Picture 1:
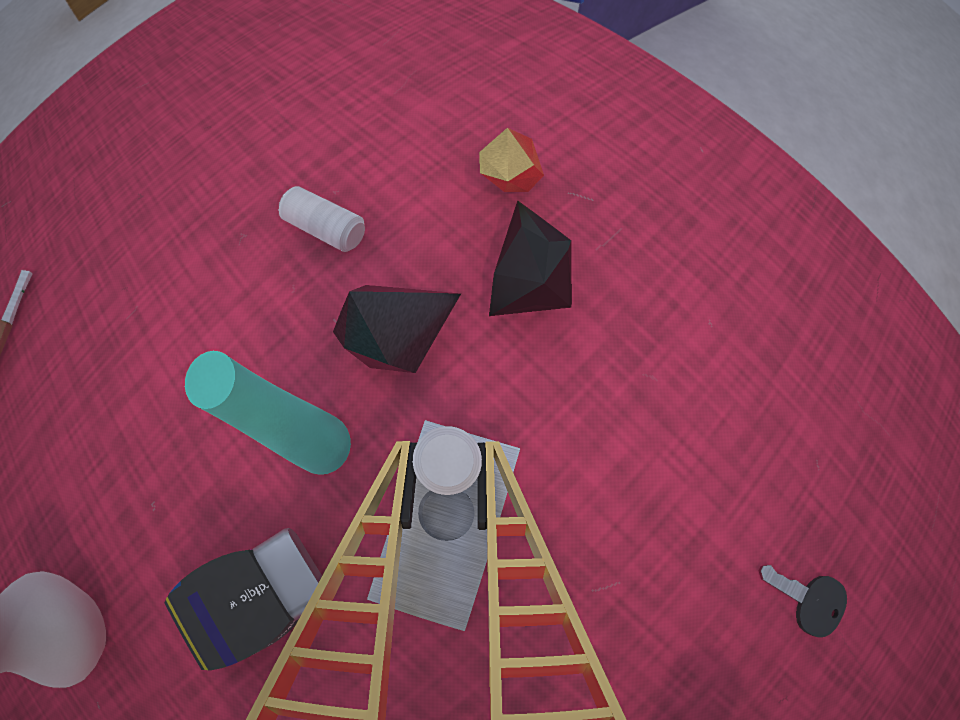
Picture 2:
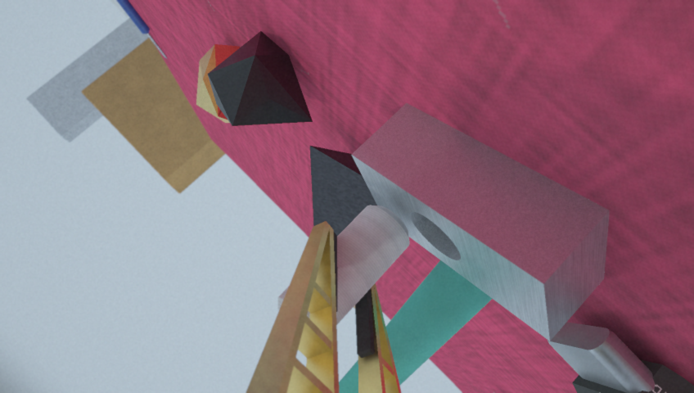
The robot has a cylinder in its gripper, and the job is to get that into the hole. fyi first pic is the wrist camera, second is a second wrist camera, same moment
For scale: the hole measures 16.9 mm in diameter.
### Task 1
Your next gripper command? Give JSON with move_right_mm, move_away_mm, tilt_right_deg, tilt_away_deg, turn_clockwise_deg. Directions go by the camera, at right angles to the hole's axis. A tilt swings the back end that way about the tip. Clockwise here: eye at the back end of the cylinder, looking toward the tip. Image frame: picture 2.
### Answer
{"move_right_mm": 10.7, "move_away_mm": -11.7, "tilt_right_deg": -2, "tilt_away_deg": 8, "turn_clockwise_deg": 0}
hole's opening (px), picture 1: (446, 513)
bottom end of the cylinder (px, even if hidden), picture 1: (446, 460)
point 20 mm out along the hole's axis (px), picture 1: (441, 511)
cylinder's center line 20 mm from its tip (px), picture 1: (447, 460)
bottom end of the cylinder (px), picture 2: (391, 221)
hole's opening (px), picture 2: (434, 236)
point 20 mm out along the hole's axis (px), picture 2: (379, 292)
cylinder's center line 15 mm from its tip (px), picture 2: (355, 259)
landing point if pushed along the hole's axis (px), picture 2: (397, 215)
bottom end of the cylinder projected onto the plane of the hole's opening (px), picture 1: (447, 461)

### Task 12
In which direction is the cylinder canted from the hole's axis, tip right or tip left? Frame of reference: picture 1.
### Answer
left

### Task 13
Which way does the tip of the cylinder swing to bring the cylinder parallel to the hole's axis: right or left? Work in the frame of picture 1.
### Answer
right
